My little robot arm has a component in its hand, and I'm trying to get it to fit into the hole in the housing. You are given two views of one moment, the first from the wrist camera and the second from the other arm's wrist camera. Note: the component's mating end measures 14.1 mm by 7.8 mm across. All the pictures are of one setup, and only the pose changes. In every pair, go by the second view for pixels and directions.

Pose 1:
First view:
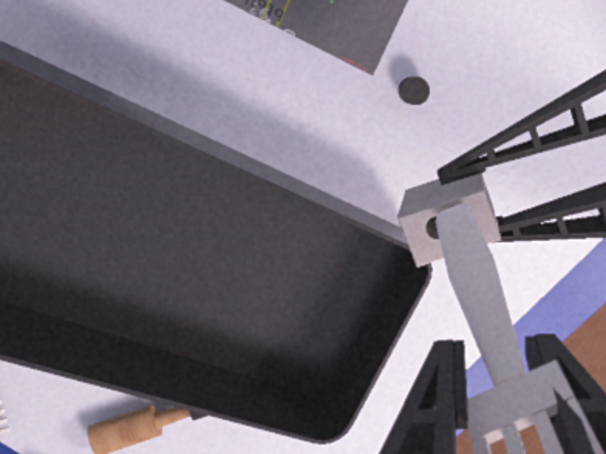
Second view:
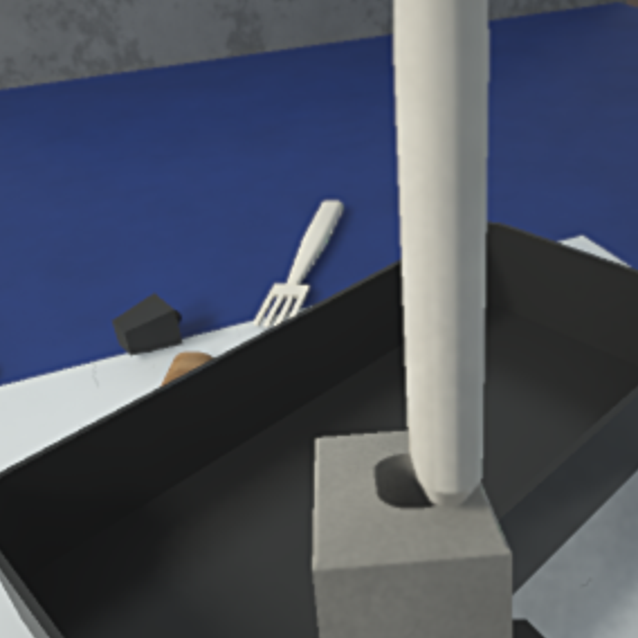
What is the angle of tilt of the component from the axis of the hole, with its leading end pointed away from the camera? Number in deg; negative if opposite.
7
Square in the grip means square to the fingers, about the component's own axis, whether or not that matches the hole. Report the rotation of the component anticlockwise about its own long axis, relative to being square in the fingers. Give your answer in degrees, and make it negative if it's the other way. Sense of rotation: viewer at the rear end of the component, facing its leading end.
19
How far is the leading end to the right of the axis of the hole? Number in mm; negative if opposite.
4.2
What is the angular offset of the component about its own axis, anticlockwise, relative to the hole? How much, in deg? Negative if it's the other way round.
2
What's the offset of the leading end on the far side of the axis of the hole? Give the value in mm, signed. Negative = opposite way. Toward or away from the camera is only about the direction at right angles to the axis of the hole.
-3.6
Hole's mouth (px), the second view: (411, 479)

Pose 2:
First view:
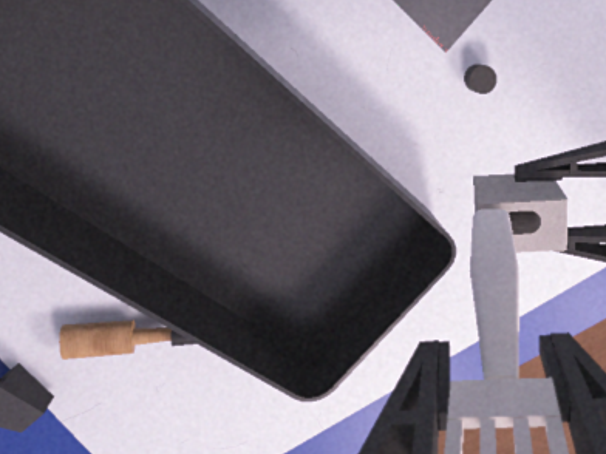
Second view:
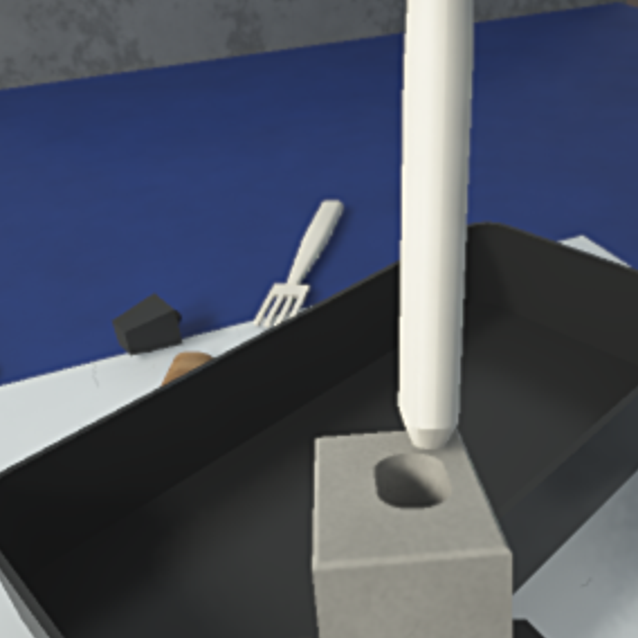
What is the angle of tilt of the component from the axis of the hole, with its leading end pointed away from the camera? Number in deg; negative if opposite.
-4
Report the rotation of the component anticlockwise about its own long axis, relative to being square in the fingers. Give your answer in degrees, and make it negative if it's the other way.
0
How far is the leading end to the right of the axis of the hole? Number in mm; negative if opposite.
2.4
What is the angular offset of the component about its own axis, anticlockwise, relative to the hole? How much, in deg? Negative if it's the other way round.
0
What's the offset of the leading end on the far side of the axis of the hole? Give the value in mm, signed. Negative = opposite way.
11.8
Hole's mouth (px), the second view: (411, 479)

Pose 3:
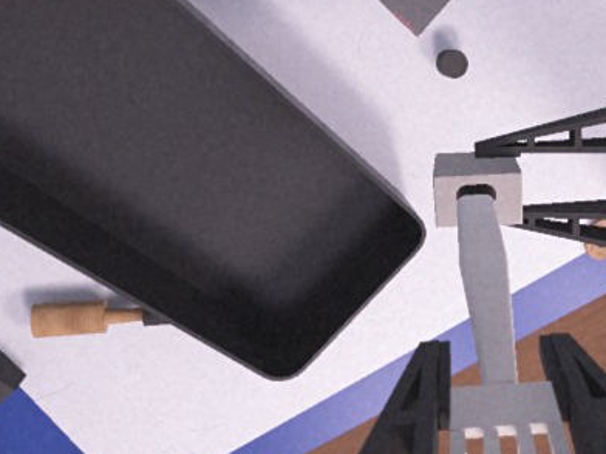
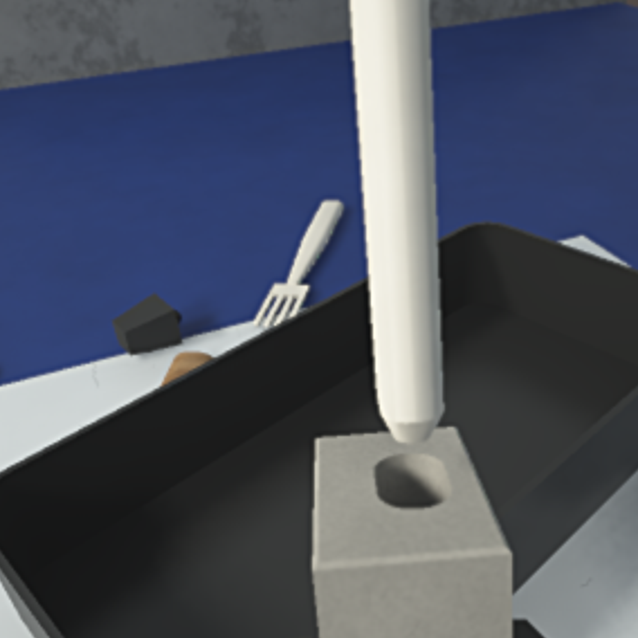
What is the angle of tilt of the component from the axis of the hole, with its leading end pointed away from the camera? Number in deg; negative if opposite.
0
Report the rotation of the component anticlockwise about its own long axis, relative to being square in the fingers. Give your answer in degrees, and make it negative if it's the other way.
0
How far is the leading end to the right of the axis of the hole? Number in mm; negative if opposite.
0.2
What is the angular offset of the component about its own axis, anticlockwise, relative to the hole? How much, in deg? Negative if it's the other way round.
0
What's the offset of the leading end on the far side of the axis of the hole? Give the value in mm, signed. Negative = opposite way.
0.7
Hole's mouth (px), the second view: (411, 479)
